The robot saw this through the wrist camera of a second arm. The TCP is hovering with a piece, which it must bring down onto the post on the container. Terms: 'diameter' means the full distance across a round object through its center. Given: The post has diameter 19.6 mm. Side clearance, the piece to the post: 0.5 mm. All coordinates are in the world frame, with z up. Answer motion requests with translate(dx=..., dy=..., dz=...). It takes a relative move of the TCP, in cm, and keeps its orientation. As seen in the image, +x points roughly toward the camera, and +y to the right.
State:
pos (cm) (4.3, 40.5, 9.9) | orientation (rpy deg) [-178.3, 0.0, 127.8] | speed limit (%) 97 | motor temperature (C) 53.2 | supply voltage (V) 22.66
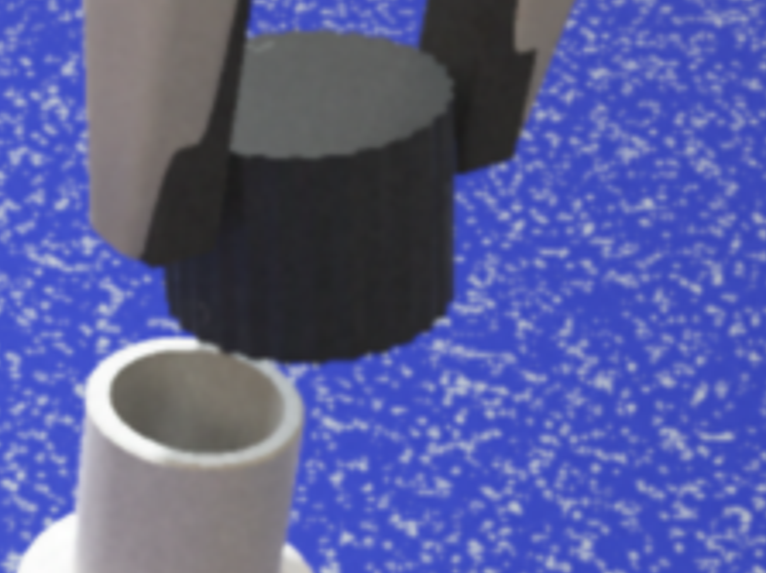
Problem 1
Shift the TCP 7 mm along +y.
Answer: translate(dx=0.0, dy=0.7, dz=0.0)

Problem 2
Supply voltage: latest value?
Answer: 22.66 V
